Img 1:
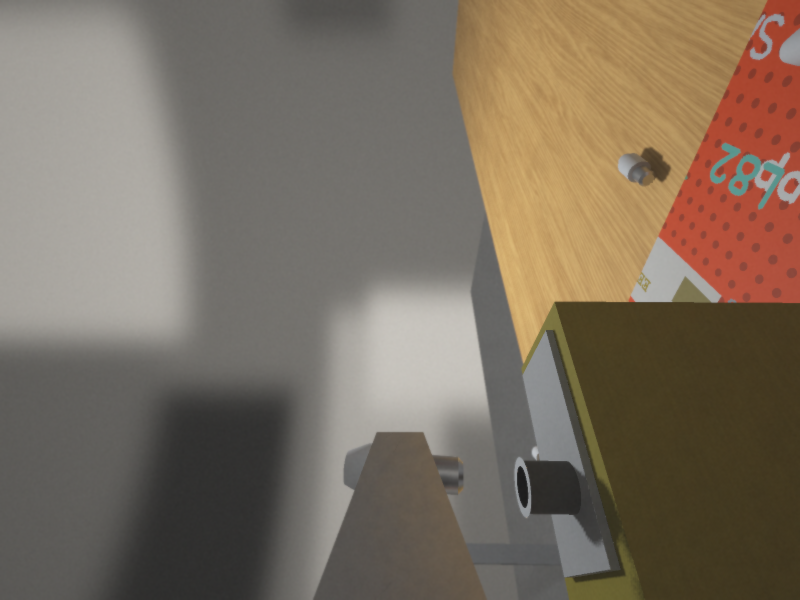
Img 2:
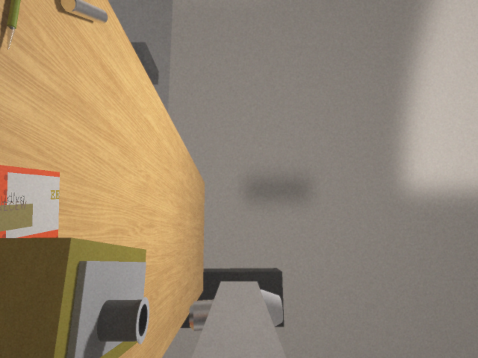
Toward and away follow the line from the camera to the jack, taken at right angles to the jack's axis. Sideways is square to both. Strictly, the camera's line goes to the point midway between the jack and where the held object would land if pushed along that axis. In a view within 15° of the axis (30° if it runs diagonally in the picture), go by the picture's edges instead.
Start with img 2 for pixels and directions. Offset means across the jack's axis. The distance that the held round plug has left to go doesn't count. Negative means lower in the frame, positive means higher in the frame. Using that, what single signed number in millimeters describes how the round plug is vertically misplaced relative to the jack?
+1.1 mm

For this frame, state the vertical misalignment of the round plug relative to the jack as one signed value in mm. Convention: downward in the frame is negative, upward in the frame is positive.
+1.1 mm

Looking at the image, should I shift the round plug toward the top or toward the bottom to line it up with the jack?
Shift it toward the bottom of the image.

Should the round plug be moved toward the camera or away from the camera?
toward the camera

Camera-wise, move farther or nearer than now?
Nearer

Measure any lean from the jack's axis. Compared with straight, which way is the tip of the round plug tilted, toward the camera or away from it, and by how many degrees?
Toward the camera, 4°

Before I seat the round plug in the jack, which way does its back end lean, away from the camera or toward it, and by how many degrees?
Away from the camera, by 4 degrees.

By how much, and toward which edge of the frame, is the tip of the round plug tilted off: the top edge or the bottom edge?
4° toward the bottom edge

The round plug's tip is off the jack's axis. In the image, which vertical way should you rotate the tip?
Up

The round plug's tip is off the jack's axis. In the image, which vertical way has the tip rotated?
Down
